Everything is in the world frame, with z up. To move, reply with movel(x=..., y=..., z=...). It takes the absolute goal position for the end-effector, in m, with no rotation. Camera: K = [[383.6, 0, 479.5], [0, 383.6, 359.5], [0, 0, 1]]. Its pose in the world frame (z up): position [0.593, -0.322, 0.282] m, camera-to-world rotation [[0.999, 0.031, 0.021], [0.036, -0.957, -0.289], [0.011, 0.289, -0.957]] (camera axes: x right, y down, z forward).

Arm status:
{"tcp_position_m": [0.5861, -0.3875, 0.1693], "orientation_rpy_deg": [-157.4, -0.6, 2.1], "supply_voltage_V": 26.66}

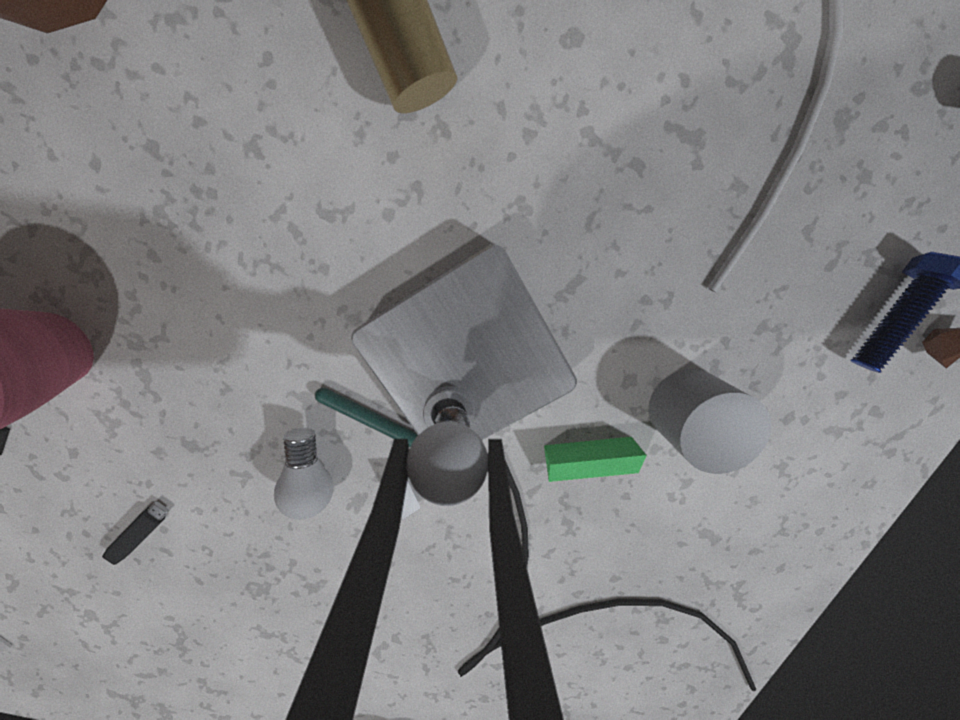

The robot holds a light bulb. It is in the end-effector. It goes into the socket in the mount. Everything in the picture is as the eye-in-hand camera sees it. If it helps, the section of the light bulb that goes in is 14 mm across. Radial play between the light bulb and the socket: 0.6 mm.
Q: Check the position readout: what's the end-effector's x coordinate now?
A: 0.5861 m

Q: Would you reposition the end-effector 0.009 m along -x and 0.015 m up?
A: movel(x=0.5771, y=-0.3875, z=0.1843)

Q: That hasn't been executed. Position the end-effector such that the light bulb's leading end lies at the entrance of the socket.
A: movel(x=0.5838, y=-0.3885, z=0.1607)
